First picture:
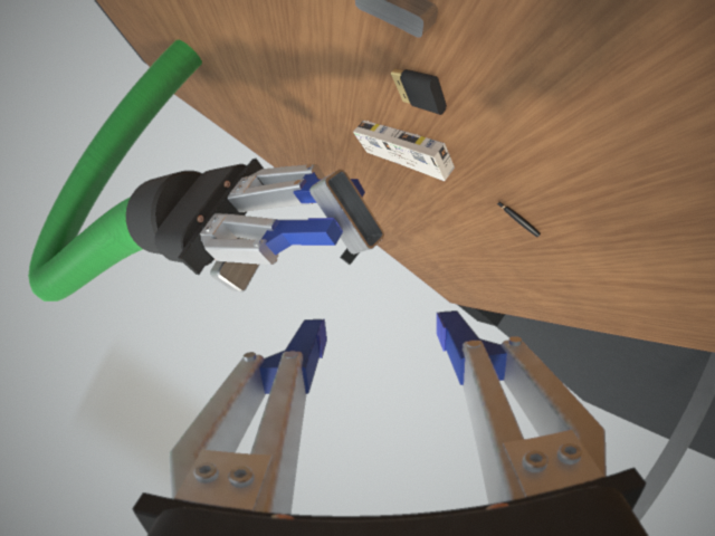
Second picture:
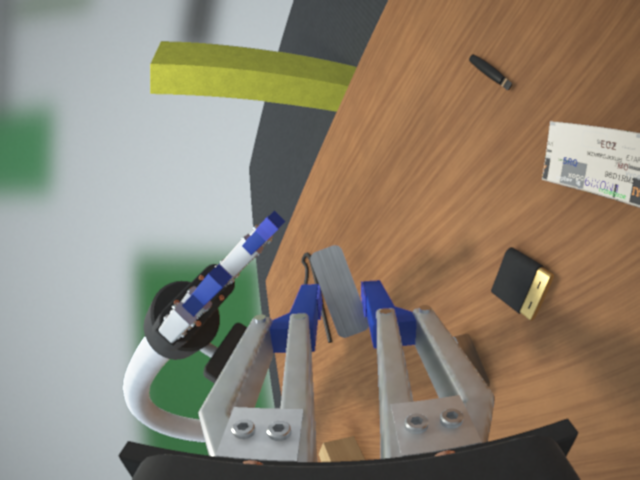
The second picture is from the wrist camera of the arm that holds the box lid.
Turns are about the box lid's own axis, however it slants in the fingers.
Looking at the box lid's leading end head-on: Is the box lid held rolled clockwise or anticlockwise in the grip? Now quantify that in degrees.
Clockwise, 17°
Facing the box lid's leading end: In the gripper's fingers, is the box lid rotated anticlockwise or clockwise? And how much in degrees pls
Clockwise, 17°
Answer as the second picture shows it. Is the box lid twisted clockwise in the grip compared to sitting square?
No
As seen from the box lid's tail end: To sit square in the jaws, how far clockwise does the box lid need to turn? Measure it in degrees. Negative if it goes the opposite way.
+17
